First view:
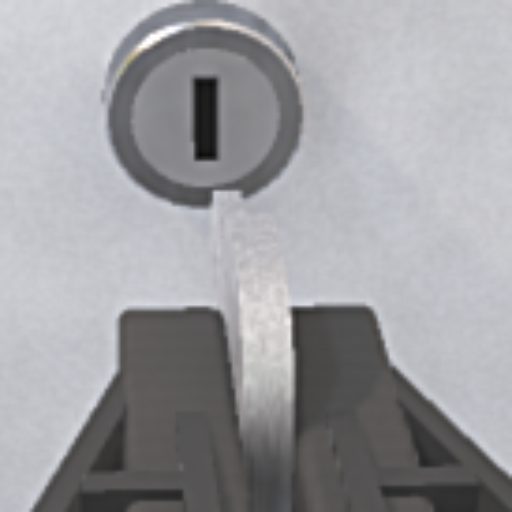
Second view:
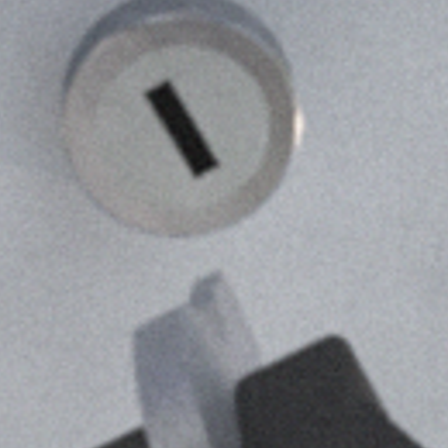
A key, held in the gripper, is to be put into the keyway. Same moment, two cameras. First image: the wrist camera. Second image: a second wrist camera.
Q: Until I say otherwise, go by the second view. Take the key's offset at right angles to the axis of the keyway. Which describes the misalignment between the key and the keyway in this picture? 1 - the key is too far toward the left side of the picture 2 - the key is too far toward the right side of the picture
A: 2
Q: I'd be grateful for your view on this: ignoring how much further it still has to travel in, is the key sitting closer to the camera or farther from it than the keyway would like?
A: farther
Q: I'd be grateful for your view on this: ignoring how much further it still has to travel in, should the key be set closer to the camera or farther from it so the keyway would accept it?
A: closer
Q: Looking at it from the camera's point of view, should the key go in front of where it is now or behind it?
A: front
